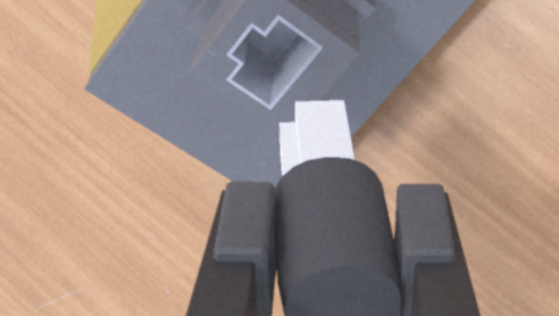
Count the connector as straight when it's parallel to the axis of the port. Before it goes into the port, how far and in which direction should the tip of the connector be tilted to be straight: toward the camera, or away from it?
4° away from the camera

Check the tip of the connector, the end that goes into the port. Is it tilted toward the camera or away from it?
Toward the camera

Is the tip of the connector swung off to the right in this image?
No.

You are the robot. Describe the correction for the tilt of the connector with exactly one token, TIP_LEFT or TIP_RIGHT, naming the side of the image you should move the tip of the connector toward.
TIP_RIGHT

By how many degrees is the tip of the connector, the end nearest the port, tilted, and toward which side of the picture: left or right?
6° to the left

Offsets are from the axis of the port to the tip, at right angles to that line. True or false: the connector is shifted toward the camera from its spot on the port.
False

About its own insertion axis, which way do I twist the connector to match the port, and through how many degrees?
Clockwise, through 37 degrees.

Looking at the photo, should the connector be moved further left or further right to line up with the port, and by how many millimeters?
Further left, 7 mm

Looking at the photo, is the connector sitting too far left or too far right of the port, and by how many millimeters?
Too far right, 7 mm

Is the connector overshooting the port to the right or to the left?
right
